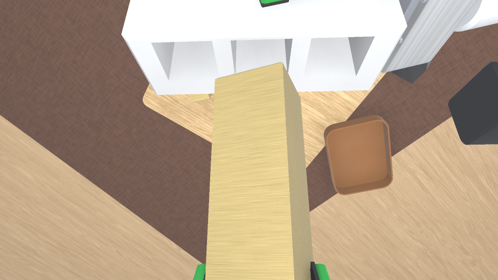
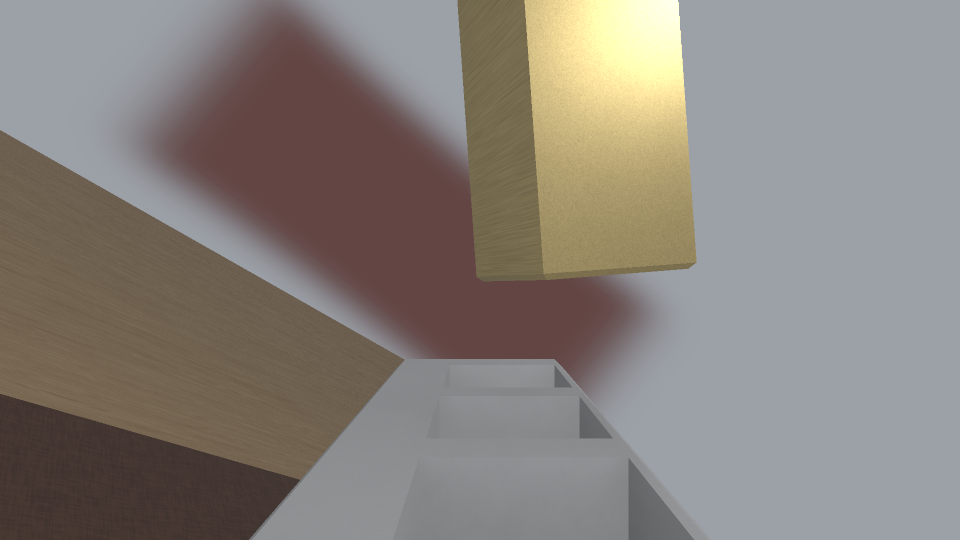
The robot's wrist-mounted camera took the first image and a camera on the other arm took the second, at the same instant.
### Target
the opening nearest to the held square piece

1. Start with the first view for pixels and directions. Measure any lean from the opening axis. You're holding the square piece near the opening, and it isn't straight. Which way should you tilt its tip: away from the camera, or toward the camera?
away
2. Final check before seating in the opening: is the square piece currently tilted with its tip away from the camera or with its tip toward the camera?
It is tilted with its tip 4° toward the camera.
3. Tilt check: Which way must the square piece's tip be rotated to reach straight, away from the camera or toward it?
The tip must be rotated 4° away from the camera.
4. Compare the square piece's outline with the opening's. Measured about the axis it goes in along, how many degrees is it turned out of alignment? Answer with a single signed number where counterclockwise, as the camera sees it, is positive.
+21 degrees
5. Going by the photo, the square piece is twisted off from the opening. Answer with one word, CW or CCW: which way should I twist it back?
CW
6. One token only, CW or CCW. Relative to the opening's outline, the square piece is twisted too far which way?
CCW
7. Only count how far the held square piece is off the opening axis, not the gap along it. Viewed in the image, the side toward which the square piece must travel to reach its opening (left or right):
Right
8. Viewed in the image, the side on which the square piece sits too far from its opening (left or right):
Left
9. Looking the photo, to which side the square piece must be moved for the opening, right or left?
Right
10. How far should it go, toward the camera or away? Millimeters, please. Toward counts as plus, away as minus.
-13.7 mm
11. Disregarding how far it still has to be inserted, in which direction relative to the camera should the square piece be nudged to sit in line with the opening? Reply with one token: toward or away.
away
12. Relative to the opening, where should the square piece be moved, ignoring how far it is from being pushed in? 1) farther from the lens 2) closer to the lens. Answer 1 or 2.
1
